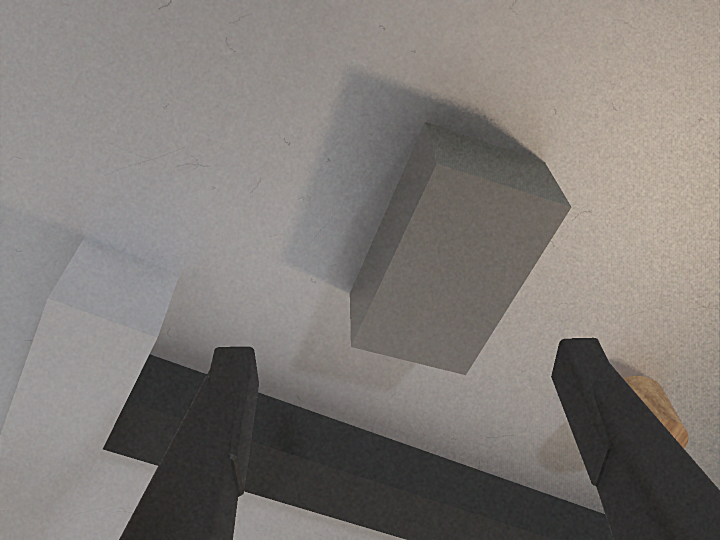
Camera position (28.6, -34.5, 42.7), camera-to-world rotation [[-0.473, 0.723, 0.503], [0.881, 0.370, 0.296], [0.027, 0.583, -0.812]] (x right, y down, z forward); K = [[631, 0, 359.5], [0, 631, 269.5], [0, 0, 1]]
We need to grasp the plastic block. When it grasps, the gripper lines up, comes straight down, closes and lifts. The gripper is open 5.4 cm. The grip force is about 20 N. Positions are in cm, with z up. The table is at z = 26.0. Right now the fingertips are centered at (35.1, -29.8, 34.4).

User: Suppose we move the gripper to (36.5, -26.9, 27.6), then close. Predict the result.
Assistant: It's held firmly, and lifts cleanly.

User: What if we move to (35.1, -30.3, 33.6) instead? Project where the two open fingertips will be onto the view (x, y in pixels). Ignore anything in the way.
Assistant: (236, 326) and (521, 319)

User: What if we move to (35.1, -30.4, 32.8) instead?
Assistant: (239, 296) and (509, 289)

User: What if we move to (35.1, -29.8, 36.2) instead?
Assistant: (243, 443) and (583, 434)

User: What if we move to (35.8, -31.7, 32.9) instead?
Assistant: (160, 302) and (434, 295)

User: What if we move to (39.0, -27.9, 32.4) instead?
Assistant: (275, 433) and (493, 427)
